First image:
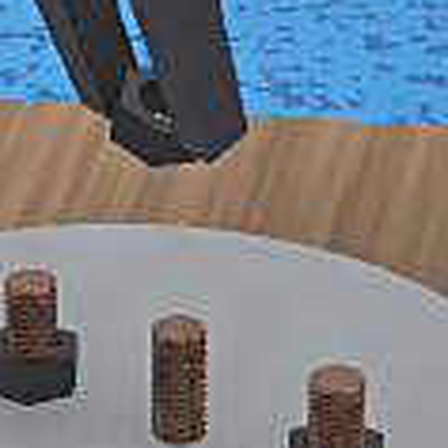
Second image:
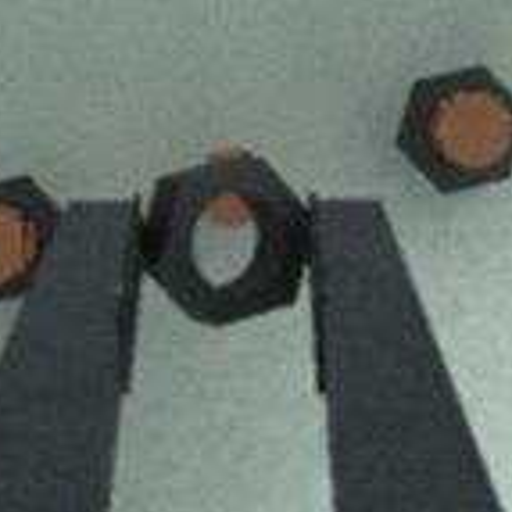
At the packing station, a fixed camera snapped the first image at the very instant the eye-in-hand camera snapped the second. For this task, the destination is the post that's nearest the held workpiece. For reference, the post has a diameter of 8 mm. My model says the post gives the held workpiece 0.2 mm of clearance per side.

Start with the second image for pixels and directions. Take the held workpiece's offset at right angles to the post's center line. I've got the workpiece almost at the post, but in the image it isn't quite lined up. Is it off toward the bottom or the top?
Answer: bottom

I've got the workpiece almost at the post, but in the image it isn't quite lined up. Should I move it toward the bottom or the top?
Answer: top

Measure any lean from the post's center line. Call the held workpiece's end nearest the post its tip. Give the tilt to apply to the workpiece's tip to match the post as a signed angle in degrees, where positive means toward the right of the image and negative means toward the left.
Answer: +22°

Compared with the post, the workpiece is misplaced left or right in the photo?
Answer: Left
